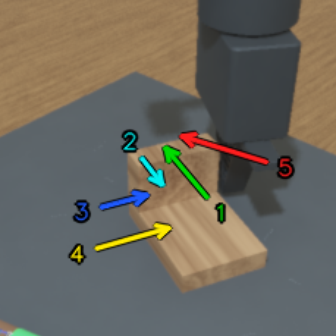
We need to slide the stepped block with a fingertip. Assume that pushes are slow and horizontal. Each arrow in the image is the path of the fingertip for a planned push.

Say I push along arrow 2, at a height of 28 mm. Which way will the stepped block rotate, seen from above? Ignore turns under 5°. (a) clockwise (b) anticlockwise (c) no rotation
b
